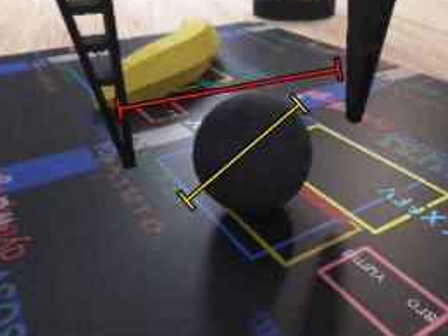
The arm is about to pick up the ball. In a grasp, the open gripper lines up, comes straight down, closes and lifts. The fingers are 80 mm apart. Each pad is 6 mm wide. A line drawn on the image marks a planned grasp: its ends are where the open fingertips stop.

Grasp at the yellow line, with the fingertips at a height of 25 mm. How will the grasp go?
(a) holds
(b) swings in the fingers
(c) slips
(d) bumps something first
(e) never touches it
a
